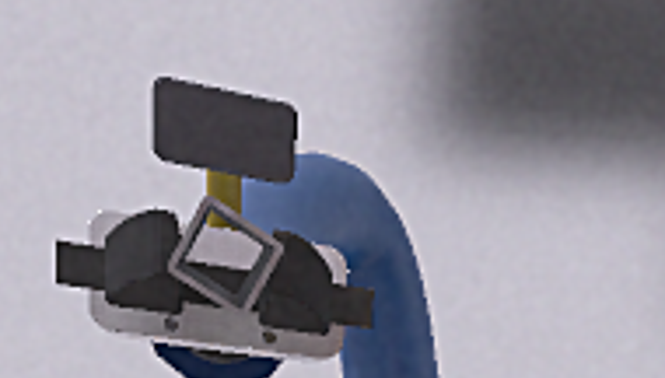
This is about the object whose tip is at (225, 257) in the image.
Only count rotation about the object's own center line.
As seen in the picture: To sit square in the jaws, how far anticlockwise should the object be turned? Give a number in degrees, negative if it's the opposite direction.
26
